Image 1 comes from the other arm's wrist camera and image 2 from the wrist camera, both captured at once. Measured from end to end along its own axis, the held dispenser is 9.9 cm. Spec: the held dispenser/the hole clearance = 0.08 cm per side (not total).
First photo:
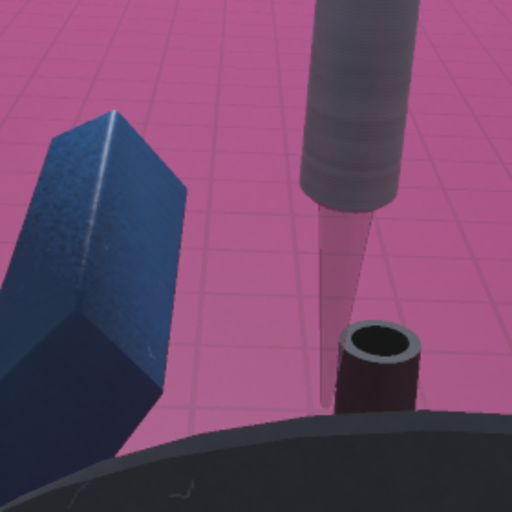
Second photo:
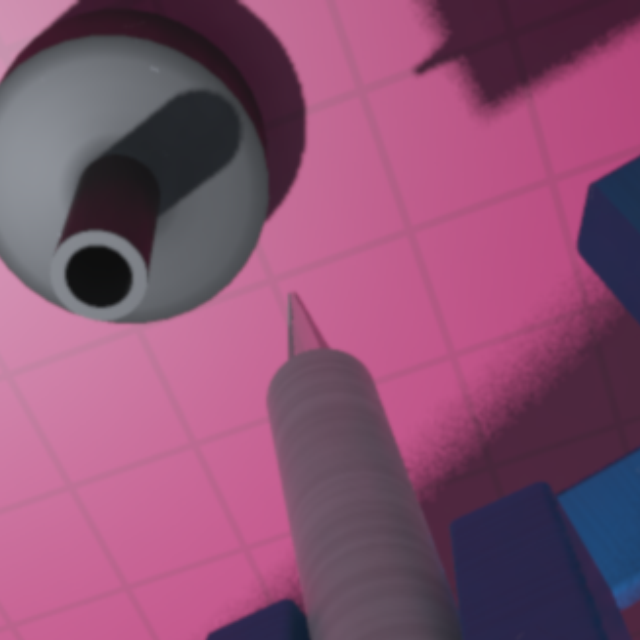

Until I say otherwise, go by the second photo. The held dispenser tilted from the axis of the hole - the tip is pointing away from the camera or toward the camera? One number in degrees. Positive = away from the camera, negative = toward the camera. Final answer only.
+3.1
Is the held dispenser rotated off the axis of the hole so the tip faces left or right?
left
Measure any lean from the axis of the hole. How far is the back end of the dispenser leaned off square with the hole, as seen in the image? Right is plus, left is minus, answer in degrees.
3.8°
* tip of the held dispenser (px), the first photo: [325, 405]
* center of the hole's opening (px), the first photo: [380, 340]
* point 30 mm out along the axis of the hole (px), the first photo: [395, 155]
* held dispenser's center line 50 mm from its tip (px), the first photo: [362, 48]
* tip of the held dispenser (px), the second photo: [292, 296]
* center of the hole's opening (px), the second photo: [98, 276]
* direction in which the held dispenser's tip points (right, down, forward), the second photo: [-0.13, -0.50, 0.86]
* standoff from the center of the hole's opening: 3.8 mm
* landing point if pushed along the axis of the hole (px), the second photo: [292, 285]
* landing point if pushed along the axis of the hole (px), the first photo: [323, 430]
